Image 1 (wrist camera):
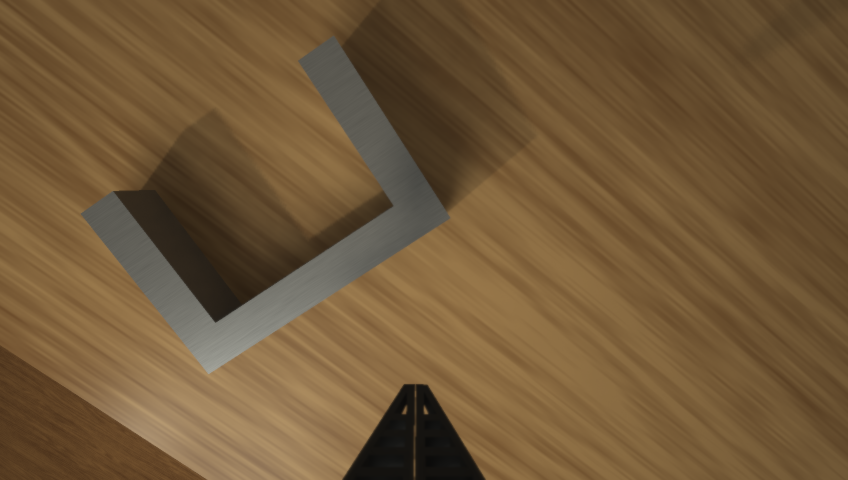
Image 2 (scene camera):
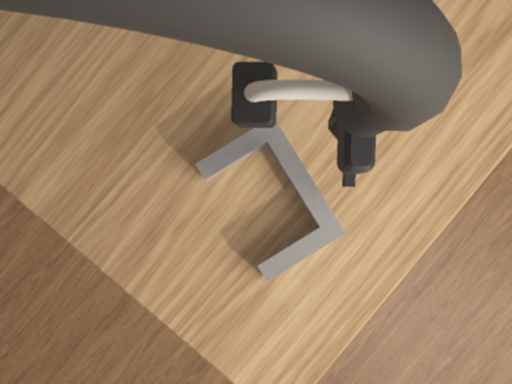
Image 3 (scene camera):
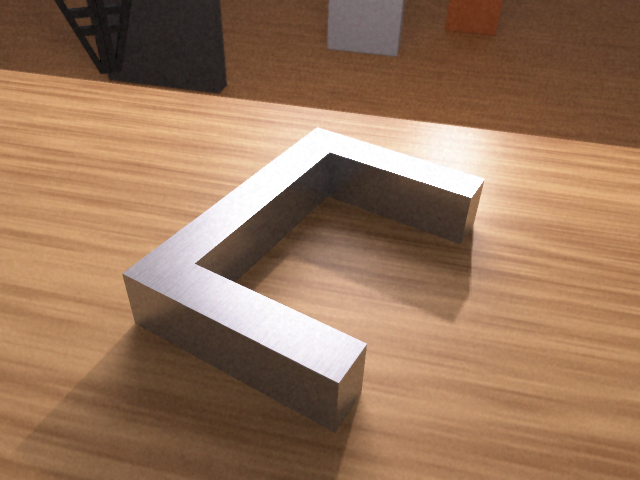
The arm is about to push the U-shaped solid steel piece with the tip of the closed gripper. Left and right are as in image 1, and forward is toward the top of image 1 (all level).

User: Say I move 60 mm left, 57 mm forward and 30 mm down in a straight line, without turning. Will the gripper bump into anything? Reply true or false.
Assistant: false
